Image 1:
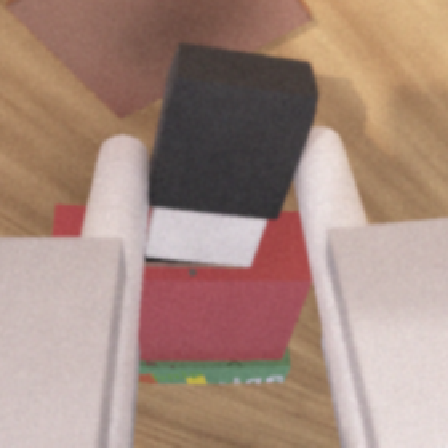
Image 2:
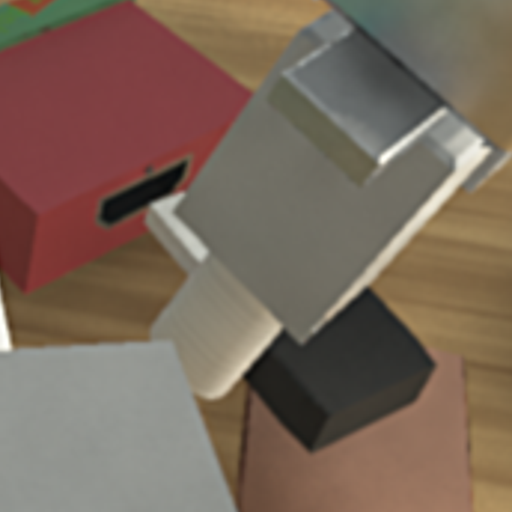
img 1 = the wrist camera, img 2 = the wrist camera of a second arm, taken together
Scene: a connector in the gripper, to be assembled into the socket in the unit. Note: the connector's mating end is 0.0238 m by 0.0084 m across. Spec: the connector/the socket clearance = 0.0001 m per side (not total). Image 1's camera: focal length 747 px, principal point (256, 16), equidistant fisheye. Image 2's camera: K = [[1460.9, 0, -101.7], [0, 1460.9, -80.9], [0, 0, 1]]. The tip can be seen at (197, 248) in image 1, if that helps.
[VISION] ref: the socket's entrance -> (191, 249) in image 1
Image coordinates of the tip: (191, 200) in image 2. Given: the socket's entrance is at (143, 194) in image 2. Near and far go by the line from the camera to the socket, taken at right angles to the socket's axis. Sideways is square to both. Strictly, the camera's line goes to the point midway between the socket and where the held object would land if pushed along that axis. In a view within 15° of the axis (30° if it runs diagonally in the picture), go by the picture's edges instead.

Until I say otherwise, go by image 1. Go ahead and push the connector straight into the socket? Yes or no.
No. Swing the connector's rear end 5° to the left and 6° toward the viewer, pivoting on its tip. Shift the connector 1 mm to the left and 8 mm away from the viewer. Then push it straight in.
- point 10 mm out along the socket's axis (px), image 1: (194, 225)
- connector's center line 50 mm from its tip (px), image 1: (246, 75)
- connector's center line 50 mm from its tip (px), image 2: (369, 402)
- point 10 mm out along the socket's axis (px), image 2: (177, 224)
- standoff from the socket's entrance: 12 mm
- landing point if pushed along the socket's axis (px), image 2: (149, 164)
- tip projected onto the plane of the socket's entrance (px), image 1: (193, 277)
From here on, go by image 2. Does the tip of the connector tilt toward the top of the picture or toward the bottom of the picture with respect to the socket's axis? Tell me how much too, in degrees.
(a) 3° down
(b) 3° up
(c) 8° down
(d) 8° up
d
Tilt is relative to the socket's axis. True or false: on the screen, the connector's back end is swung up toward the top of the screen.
False
